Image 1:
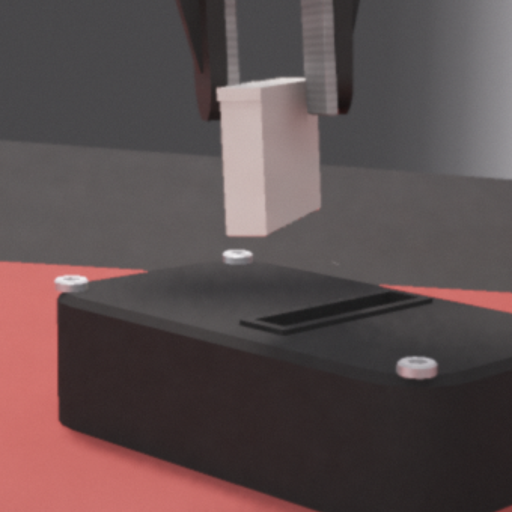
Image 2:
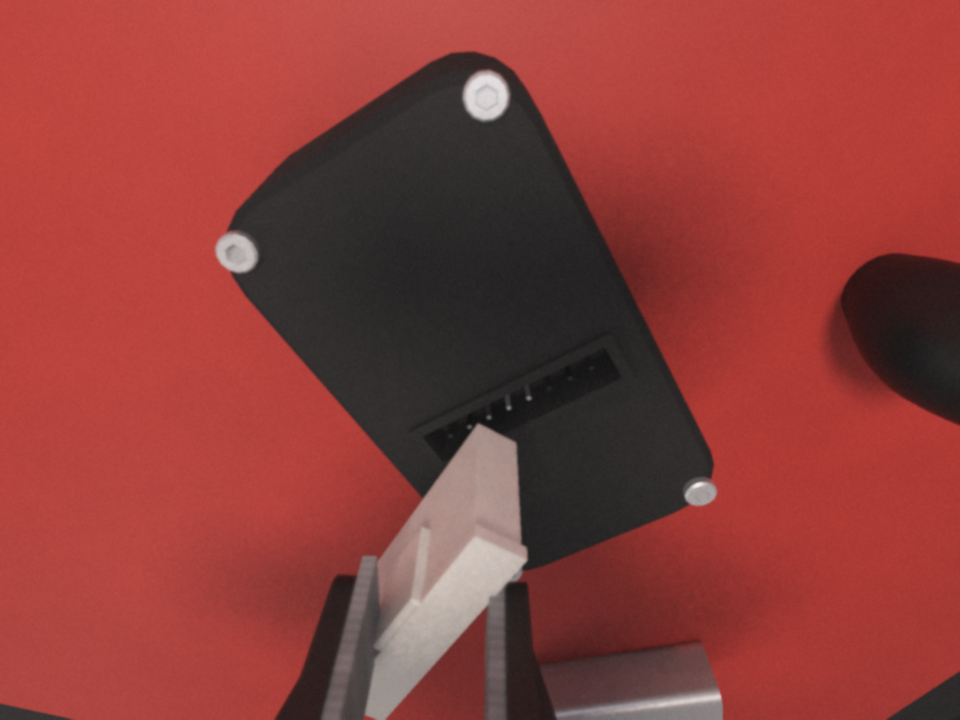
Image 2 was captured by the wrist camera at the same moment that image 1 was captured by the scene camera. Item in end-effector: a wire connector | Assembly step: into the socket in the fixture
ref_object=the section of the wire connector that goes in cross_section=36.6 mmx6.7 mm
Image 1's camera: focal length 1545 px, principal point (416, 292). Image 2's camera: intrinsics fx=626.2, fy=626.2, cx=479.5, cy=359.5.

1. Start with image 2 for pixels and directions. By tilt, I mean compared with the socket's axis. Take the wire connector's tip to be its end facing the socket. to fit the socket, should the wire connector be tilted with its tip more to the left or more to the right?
left
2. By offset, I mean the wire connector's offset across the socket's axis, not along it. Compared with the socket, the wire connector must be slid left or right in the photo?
Right
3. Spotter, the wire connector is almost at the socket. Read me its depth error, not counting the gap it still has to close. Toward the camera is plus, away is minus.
-7.0 mm
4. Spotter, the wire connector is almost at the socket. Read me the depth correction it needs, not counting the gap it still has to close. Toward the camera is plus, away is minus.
+7.0 mm
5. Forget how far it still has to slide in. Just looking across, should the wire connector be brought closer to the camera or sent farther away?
closer
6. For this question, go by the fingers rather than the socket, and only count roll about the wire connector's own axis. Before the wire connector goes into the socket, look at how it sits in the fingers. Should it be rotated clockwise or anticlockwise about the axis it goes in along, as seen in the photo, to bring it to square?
It should be rotated anticlockwise.
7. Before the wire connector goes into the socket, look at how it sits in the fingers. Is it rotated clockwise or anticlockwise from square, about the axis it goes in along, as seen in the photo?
It's rotated clockwise from square.
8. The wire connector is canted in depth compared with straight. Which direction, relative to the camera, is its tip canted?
Away from the camera
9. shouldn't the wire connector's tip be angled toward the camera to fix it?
yes
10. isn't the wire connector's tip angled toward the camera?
no
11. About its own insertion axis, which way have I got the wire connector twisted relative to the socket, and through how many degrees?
Counterclockwise, through 29 degrees.
